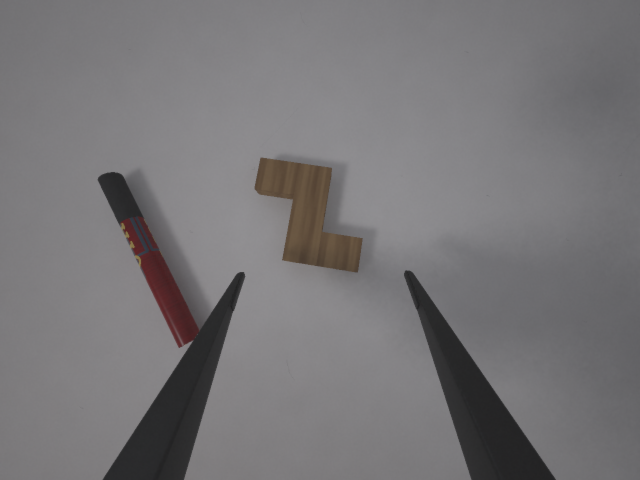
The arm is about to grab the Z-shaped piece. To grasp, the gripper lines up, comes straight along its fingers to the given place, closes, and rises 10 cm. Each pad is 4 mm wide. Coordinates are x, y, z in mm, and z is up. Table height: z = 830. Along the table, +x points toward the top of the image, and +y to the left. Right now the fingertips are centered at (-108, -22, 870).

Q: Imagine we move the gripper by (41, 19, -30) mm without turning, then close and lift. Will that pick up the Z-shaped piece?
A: Yes
